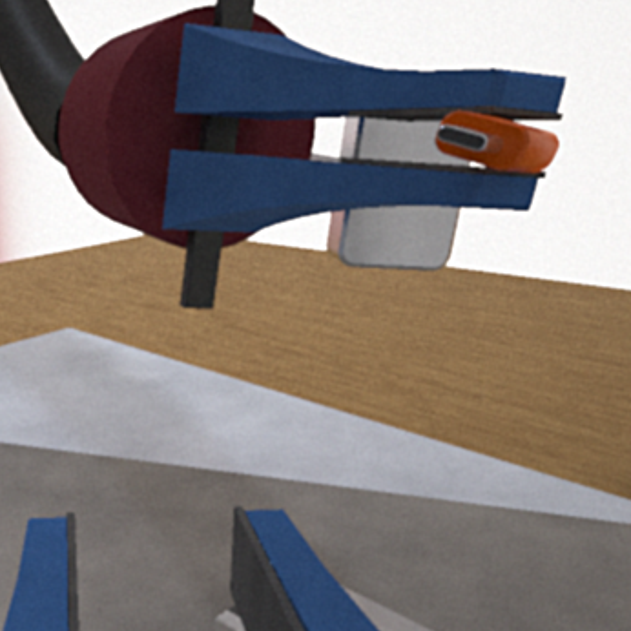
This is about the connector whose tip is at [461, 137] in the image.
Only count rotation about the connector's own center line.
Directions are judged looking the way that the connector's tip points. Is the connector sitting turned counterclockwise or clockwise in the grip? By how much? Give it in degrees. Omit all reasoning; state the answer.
12° counterclockwise
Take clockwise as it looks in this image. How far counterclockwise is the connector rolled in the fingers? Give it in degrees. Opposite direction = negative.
-12
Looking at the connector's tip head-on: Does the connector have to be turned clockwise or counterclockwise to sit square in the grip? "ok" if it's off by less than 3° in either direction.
Counterclockwise
